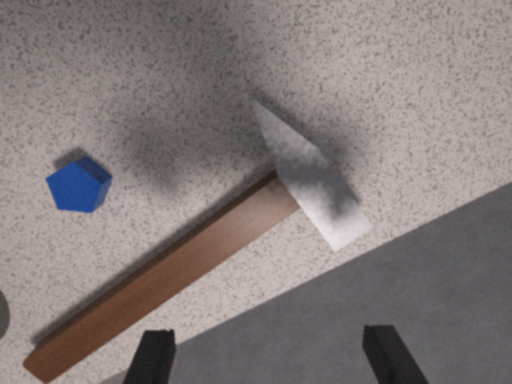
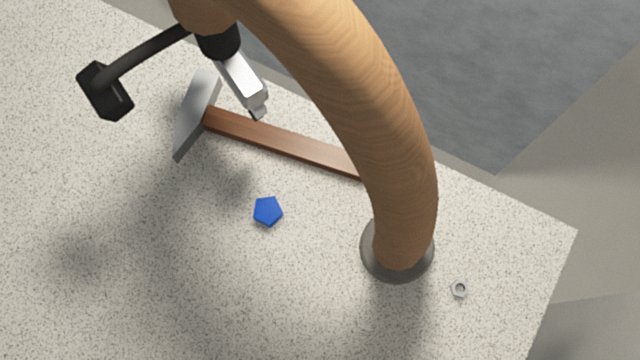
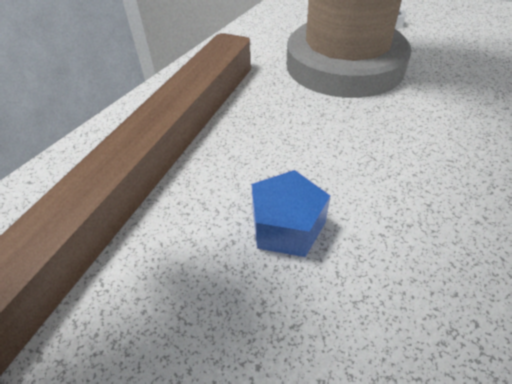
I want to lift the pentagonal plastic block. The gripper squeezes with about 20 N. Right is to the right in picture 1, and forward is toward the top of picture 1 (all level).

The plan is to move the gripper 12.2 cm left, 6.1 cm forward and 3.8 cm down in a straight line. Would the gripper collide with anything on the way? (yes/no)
no
